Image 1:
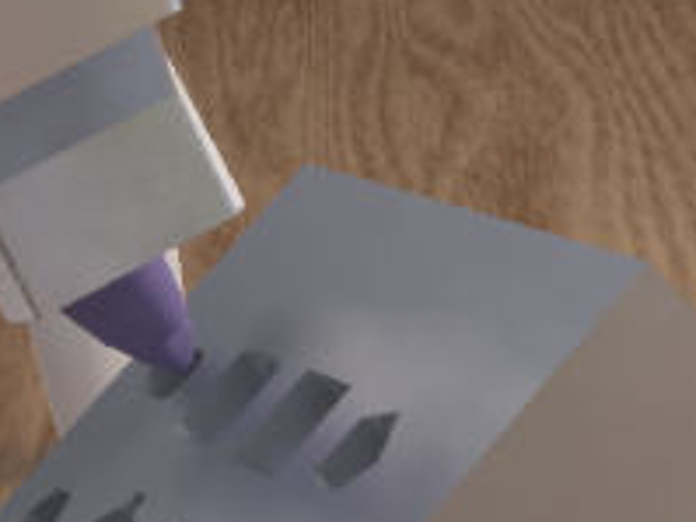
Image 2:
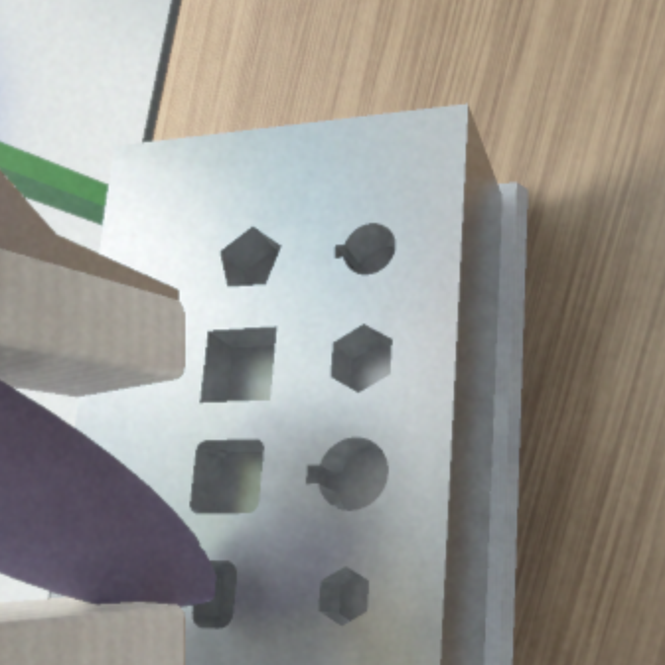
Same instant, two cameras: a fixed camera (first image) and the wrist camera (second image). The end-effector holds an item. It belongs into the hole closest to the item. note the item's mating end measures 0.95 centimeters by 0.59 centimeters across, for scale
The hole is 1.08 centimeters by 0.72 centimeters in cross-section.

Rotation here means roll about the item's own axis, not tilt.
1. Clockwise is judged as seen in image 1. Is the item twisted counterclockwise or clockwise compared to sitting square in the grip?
Counterclockwise

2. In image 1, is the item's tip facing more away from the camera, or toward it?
Away

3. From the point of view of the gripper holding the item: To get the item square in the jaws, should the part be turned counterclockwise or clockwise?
Clockwise

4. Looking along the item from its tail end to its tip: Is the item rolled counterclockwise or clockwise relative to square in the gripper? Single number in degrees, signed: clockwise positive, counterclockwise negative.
-16

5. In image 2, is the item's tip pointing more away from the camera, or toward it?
Away
